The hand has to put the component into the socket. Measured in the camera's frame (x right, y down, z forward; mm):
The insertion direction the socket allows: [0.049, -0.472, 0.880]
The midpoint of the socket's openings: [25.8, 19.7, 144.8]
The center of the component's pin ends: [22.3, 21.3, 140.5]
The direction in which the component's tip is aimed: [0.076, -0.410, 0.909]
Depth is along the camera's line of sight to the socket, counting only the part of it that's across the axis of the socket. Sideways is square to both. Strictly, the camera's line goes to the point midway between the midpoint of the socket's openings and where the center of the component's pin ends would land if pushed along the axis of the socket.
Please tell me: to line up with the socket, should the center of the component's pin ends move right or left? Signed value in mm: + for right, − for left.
3.0
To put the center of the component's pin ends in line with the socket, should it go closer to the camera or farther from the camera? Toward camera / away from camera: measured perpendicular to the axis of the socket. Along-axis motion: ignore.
Farther
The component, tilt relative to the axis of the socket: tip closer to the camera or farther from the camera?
Farther
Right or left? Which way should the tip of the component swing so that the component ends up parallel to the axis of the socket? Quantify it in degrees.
1 degree left
